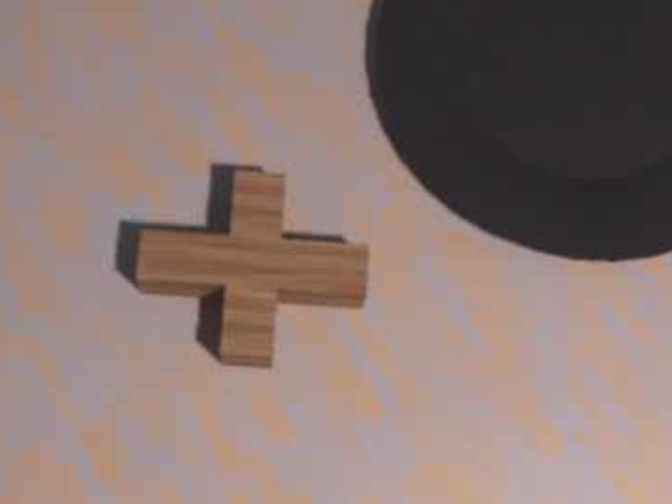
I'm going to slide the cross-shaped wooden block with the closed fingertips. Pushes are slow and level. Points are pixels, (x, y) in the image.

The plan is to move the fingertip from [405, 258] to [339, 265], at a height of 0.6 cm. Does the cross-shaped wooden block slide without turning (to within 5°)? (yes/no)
yes
